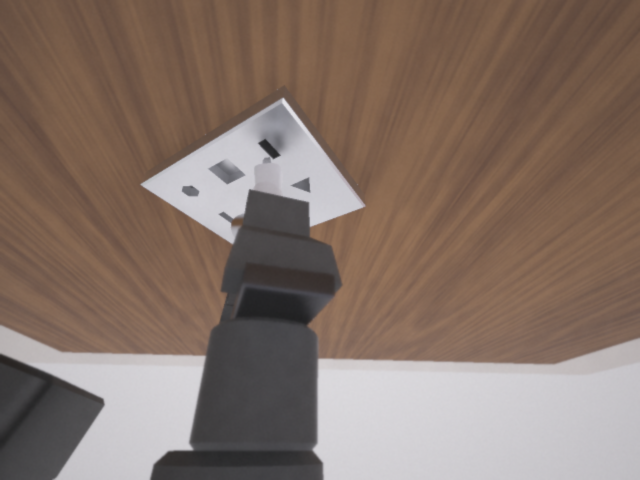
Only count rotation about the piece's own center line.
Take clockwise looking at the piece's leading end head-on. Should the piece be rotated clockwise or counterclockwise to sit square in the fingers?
Counterclockwise
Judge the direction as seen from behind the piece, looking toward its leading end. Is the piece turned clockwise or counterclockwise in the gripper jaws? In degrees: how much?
22° counterclockwise
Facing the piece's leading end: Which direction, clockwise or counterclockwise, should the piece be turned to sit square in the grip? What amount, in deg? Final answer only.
22° counterclockwise
